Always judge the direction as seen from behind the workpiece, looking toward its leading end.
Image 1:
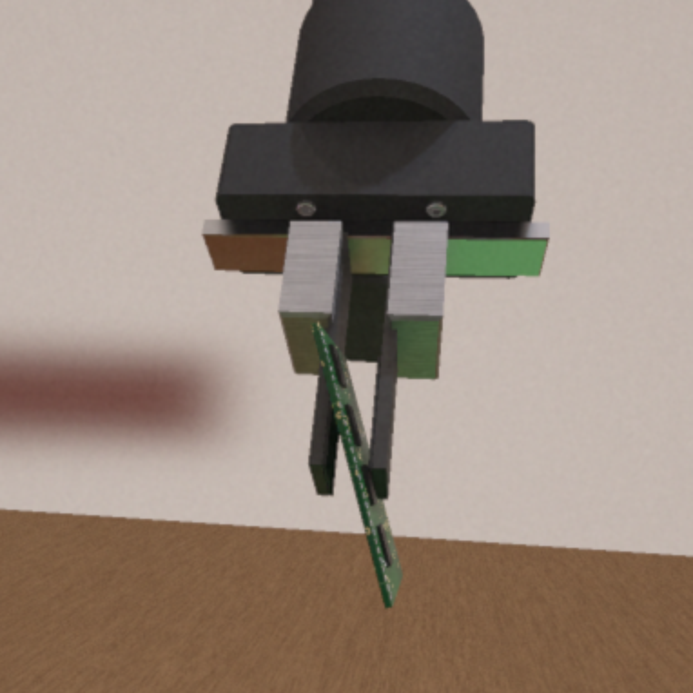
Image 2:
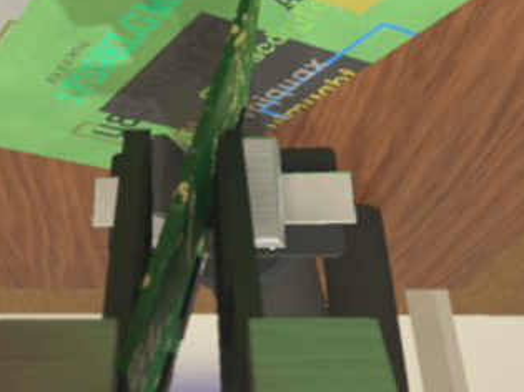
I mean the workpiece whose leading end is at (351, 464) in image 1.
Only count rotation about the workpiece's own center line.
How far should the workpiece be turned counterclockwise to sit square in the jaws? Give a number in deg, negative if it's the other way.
18
